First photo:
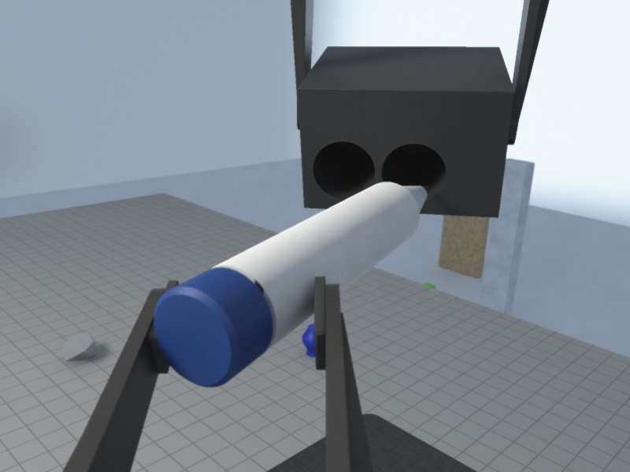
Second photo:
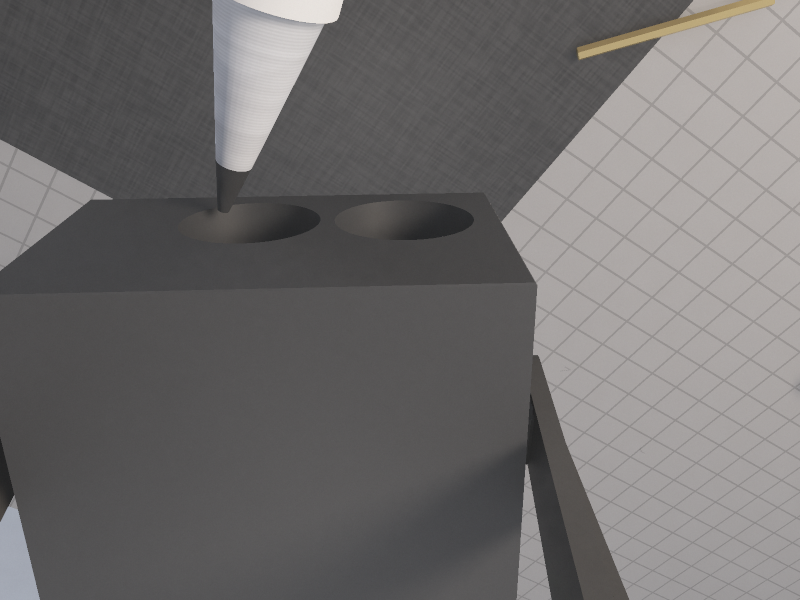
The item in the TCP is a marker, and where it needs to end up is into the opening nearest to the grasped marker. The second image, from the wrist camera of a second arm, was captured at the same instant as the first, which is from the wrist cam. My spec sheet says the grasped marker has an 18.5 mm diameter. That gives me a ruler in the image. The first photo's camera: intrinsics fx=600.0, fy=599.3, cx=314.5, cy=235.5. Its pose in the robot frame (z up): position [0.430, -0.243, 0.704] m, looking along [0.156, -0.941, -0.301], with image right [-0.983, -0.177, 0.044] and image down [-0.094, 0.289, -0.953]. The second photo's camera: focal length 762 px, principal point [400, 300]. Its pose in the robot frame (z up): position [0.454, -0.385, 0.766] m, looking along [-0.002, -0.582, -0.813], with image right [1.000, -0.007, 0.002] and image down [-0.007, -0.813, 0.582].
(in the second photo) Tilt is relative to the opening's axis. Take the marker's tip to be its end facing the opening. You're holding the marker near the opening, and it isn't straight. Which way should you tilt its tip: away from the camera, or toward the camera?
toward

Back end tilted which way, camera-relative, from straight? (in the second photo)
Toward the camera.

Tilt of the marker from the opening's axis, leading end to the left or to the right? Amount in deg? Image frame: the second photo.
Left, 16°

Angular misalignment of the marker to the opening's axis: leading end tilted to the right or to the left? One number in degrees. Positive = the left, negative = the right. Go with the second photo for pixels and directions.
16

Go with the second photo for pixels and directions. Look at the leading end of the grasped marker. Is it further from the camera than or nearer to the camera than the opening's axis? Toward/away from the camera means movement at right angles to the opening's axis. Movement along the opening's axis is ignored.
Further

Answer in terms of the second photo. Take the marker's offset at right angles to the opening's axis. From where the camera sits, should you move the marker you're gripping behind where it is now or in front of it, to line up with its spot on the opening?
In front
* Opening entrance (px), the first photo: [413, 173]
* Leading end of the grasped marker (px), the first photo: [427, 188]
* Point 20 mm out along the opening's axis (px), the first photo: [410, 200]
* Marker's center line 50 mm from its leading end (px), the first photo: [365, 228]
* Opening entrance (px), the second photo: [250, 221]
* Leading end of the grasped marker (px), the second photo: [223, 209]
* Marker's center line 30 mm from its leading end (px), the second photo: [265, 22]
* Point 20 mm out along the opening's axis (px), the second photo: [238, 85]
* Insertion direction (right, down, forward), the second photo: [0.01, 0.92, 0.38]
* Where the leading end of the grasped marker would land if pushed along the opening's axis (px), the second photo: [223, 213]
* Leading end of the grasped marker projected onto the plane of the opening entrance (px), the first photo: [427, 188]
